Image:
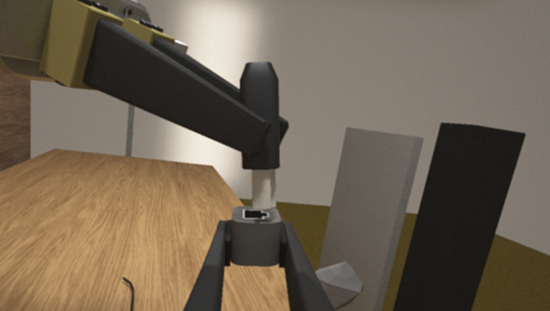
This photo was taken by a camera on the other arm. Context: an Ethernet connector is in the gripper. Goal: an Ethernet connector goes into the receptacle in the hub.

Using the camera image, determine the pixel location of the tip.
(261, 207)
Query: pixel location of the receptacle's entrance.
(253, 214)
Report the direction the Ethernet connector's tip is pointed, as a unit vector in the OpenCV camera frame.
[0.03, 0.99, 0.15]
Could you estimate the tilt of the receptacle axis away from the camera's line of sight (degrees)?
75°
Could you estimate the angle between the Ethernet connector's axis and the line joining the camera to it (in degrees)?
80°
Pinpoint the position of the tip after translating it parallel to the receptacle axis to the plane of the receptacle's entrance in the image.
(260, 219)
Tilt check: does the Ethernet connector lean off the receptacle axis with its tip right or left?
Right
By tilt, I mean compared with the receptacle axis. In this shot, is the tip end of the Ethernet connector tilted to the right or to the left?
It's tilted to the right.
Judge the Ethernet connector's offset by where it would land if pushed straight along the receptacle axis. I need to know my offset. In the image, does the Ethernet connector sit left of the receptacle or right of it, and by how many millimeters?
Right of it, 3.1 mm
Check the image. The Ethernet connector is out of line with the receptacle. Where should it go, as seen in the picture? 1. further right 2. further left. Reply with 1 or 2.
2
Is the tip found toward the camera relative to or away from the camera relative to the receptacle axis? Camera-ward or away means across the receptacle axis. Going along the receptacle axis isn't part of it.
Toward
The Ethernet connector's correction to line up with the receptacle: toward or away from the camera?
Away
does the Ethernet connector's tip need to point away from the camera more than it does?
yes
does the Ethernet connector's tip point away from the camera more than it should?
no
